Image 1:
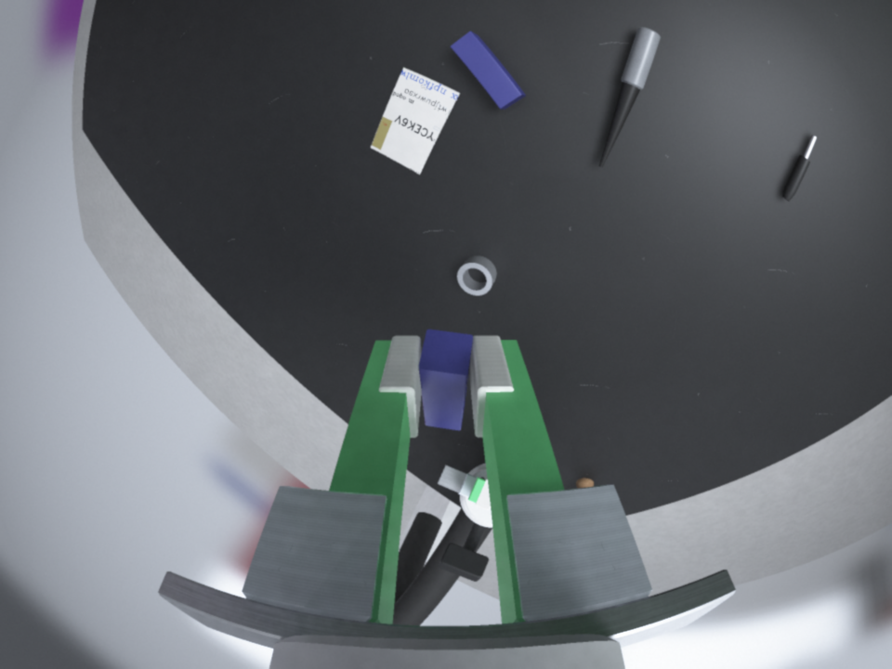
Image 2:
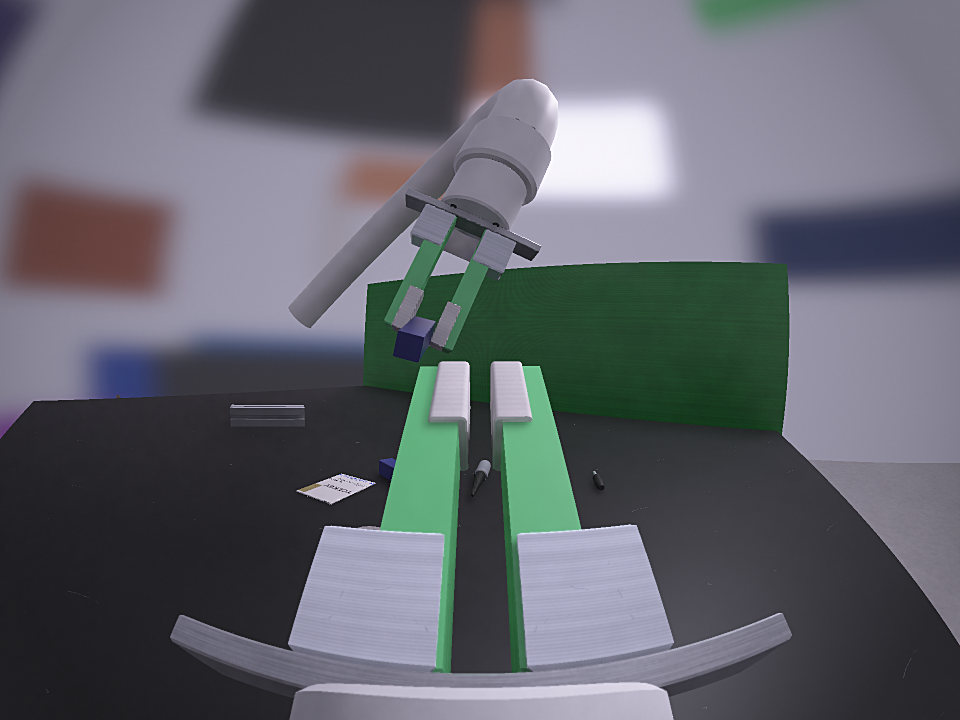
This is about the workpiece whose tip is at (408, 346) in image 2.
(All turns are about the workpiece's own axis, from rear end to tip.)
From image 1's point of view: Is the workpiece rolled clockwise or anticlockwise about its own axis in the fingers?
clockwise

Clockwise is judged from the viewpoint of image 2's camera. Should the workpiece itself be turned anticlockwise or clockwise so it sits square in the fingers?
clockwise

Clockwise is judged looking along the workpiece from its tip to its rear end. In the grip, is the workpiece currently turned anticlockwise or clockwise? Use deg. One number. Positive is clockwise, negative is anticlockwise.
-9.2

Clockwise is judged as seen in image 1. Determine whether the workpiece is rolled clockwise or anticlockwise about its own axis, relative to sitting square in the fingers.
clockwise
